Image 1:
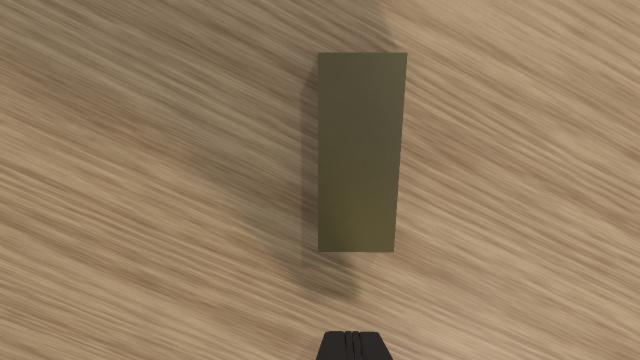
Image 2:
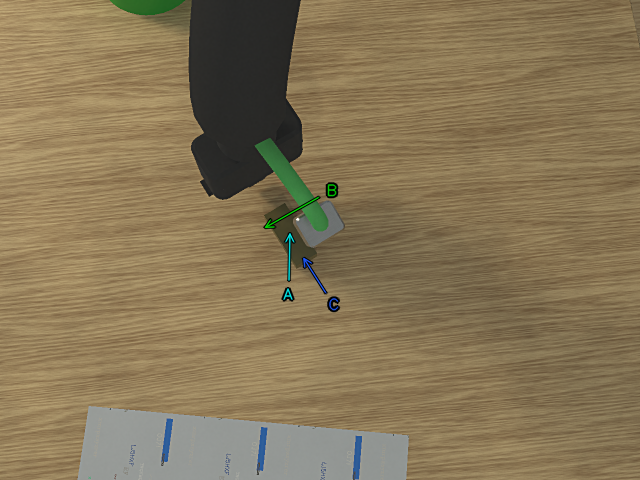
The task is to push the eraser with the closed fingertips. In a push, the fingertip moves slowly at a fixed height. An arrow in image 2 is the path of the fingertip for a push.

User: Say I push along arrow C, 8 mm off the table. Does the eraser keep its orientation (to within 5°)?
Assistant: Yes.
